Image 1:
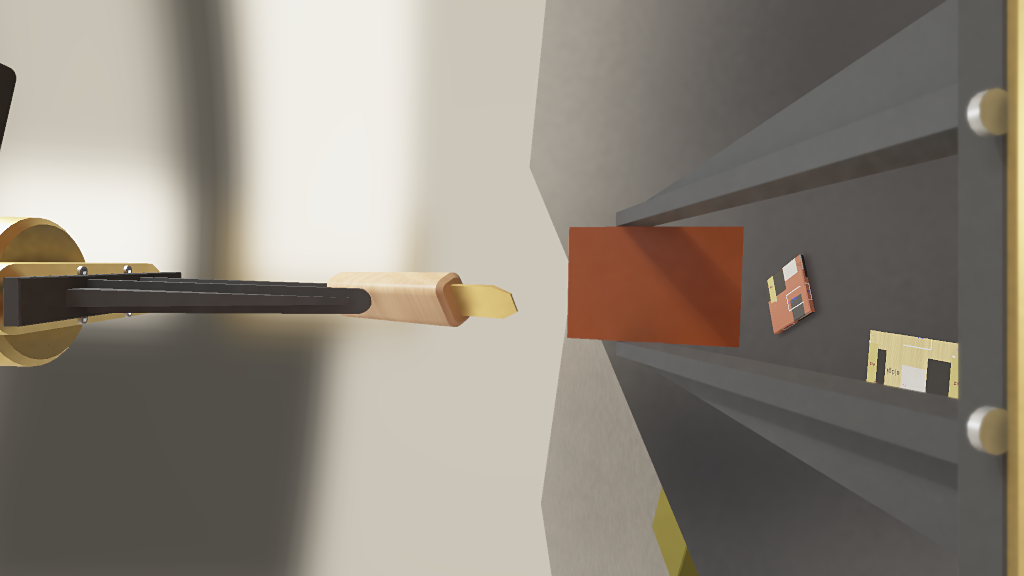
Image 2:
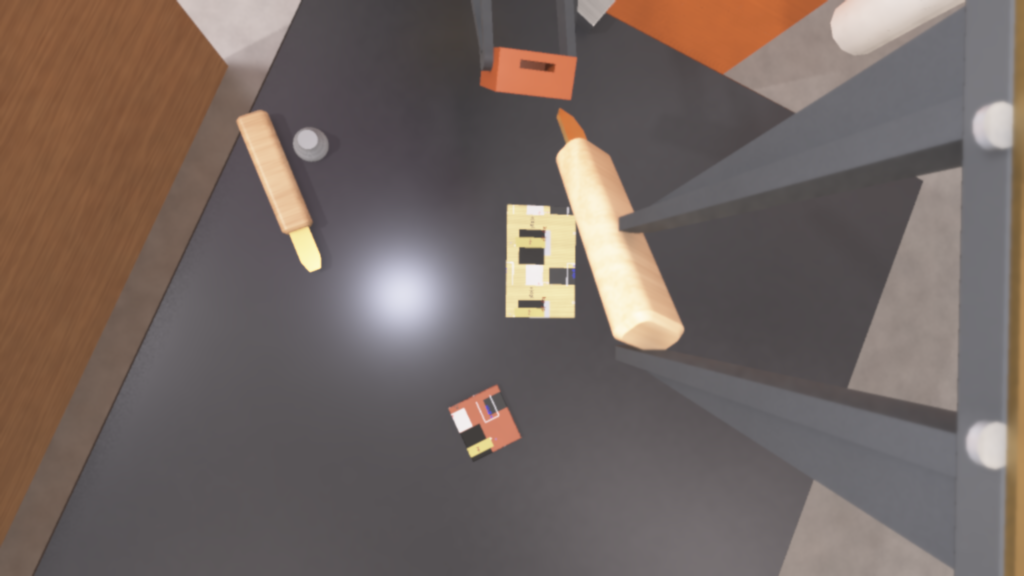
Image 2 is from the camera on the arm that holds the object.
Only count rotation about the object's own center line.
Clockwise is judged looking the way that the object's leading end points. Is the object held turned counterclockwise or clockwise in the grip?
clockwise
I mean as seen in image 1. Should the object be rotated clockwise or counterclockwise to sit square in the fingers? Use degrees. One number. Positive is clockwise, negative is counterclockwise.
27.2
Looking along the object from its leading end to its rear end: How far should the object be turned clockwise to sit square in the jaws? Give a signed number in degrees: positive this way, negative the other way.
27.2
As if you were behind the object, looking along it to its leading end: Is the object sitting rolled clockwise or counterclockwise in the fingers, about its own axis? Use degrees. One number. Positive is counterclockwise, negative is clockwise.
-27.2
